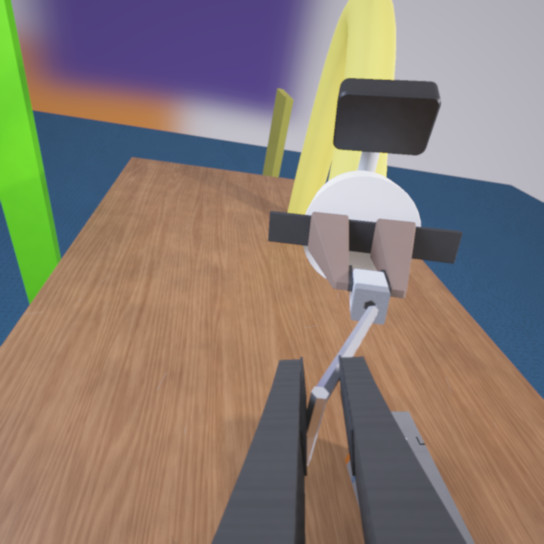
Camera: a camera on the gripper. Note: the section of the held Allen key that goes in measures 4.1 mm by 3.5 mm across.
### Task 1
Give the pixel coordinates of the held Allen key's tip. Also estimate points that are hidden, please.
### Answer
[372, 310]
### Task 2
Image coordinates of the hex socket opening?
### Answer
[370, 306]
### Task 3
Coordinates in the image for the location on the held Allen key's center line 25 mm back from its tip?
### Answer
[354, 341]
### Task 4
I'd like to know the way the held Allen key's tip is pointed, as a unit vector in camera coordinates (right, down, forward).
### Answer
[0.47, -0.27, 0.84]
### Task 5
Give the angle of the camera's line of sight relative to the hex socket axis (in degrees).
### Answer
26
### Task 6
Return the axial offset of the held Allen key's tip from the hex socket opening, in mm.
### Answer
10
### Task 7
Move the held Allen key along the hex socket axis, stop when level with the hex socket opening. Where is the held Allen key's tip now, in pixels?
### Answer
[370, 298]
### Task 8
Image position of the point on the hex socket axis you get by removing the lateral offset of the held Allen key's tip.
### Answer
[372, 318]
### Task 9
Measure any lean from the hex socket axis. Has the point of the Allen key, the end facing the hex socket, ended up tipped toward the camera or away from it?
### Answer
Away from it
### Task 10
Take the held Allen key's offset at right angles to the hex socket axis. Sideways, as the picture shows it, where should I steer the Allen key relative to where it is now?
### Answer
Further left
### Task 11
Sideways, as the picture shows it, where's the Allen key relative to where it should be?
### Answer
Too far right
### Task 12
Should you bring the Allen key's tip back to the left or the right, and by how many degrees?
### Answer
The left, 16°
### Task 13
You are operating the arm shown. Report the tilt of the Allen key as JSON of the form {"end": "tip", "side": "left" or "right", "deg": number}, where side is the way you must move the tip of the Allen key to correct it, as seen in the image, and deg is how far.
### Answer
{"end": "tip", "side": "left", "deg": 16}
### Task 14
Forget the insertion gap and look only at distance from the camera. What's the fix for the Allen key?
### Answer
Move it away from the camera.
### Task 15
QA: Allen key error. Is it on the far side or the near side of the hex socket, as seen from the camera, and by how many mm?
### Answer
Near side, 3 mm
